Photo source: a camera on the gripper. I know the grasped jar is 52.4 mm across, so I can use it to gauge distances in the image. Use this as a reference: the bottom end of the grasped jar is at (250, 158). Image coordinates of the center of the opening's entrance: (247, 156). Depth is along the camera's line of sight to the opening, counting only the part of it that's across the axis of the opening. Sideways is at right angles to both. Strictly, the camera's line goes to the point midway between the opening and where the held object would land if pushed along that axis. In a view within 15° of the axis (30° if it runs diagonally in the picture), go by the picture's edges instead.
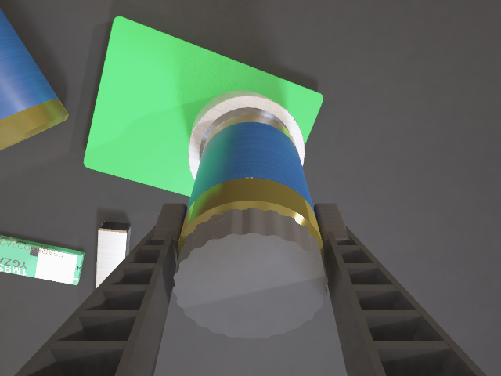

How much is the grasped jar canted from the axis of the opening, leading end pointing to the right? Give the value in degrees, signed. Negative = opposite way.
11
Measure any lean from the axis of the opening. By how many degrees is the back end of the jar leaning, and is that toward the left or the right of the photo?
11°, toward the left.
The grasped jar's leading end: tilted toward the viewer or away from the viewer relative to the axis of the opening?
Toward
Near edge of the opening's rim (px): (227, 112)
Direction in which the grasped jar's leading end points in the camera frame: [0.00, -0.54, 0.84]
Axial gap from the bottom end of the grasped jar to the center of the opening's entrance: 6.1 mm
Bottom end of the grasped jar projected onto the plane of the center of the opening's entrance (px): (249, 155)
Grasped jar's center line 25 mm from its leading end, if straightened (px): (256, 172)
